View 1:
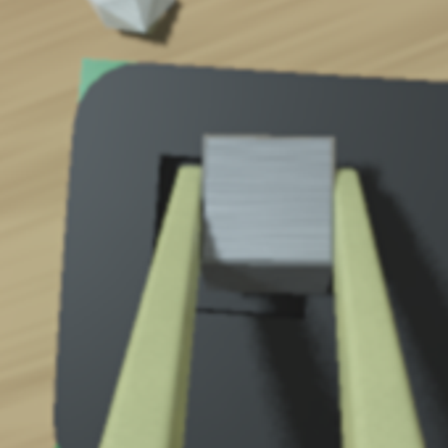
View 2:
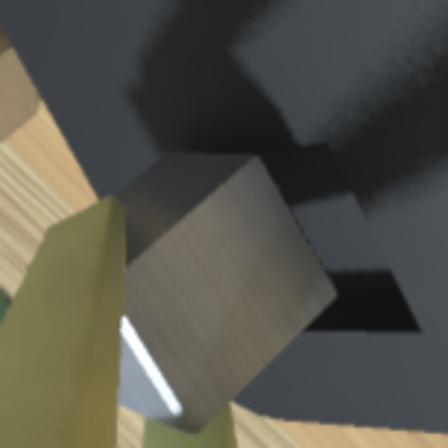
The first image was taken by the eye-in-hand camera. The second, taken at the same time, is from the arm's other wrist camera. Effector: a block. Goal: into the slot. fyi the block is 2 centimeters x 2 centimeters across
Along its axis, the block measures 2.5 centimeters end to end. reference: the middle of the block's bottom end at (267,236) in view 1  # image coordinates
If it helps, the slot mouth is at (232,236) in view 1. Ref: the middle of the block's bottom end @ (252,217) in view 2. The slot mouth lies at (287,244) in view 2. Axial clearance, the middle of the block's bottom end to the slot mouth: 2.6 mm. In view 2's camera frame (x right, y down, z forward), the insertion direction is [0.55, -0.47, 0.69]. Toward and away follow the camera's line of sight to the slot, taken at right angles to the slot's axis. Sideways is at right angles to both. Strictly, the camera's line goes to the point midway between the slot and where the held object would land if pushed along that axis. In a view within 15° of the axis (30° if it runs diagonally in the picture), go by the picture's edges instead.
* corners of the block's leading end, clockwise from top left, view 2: (176,153), (260,156), (334,285), (245,270)
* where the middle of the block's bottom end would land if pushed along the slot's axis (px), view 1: (266,236)
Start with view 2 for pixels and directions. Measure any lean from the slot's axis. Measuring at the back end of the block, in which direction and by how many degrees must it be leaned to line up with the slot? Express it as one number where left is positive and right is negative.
-6.4°
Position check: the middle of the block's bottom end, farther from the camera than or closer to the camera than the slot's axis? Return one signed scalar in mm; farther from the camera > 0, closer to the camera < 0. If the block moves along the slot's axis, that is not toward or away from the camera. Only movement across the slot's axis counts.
-2.8
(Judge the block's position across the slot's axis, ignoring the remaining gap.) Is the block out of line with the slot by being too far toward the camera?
Yes
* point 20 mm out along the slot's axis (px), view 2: (199,350)
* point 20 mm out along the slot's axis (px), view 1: (229,239)
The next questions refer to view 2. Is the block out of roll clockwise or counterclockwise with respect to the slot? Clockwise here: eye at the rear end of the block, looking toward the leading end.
counterclockwise
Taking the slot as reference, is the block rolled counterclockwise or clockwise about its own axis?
counterclockwise
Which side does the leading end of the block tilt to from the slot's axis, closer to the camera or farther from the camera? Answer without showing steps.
closer
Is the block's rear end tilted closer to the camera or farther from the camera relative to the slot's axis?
farther
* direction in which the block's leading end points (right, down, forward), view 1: [-0.01, 0.45, 0.89]
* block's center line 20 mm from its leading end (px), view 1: (267,206)
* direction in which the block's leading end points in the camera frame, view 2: [0.70, -0.52, 0.49]
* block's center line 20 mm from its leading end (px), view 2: (134,322)
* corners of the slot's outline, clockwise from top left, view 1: (159,154), (314,164), (305,318), (148,308)
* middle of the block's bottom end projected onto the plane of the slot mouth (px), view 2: (263,204)
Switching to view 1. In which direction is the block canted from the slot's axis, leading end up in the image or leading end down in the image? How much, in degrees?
down, 14.4°
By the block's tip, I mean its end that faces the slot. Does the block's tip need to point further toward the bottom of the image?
No
